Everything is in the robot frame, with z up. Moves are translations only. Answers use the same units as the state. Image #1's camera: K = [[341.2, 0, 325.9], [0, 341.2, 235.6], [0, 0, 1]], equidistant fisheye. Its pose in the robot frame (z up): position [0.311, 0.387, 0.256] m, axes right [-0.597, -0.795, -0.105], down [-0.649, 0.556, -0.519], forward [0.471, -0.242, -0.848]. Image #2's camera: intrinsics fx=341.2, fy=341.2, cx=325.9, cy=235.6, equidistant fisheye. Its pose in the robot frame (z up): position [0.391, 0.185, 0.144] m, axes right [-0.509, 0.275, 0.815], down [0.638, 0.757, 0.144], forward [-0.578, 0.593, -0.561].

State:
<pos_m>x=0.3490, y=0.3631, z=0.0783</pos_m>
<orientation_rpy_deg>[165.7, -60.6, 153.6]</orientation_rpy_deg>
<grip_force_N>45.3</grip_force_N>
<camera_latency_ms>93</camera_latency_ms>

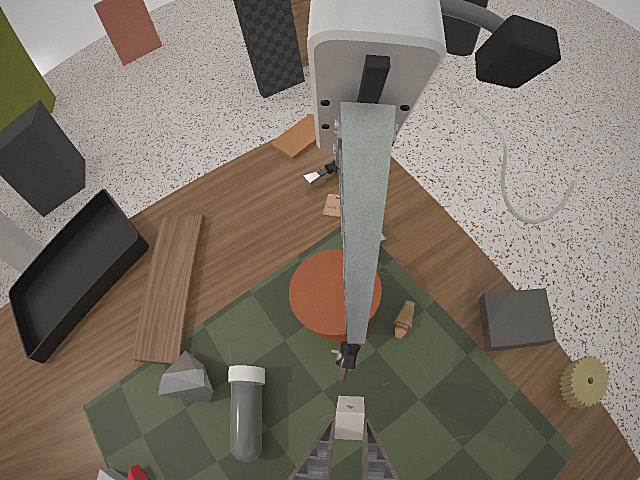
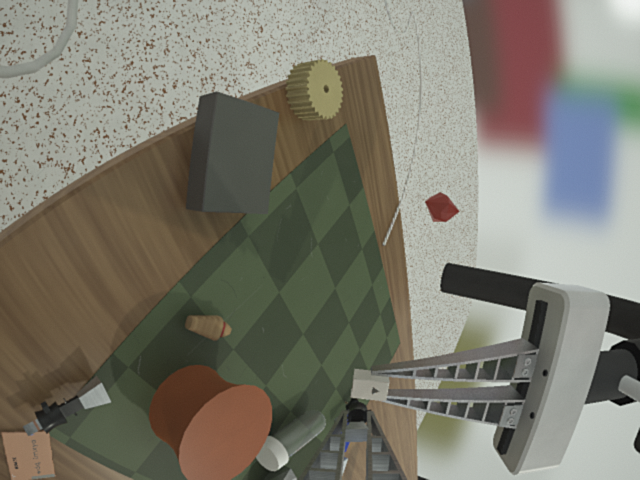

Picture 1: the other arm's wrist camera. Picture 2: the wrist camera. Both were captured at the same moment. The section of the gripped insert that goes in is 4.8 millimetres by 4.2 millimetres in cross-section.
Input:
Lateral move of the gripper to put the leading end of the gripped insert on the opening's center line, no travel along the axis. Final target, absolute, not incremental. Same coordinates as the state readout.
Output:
x=0.3419, y=0.3613, z=0.0862
